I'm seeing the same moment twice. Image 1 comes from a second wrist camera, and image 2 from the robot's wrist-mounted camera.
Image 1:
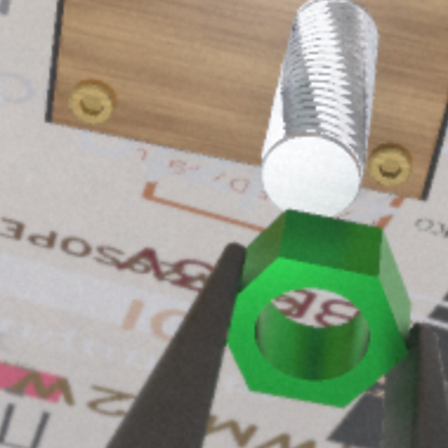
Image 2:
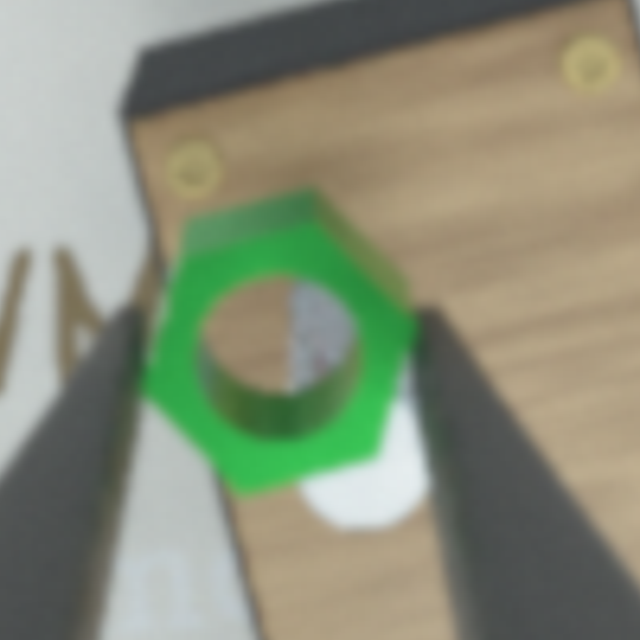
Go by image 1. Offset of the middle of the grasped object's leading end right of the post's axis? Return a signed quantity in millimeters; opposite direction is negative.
2.8
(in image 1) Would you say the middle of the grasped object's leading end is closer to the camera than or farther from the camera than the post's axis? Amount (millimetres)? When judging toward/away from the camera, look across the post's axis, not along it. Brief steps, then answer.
Image 1: leading end at (319, 282), post at (311, 178)
Image 2: leading end at (279, 312), post at (363, 461)
Let g be the gap along the axis, d the offset away from image 1's camera, and s the offset to the right in image 1
s ≈ 2.8 mm
In image 1 it looks 11.9 mm out along the axis: 0.53 g + 0.85 d - 0.01 s = 11.9
In image 2 it looks -11.9 mm out along the axis: 0.4 g - 0.89 d + 0.2 s = -11.9
Solving: g = 0.0 mm, d = 14.0 mm
Answer: 14.0 mm farther
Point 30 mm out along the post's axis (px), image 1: (283, 342)
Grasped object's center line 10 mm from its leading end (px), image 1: (312, 334)
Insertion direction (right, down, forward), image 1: [0.00, -0.54, 0.84]
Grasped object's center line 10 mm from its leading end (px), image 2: (278, 358)
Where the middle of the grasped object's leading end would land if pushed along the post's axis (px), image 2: (279, 312)
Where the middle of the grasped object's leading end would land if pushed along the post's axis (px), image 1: (319, 281)
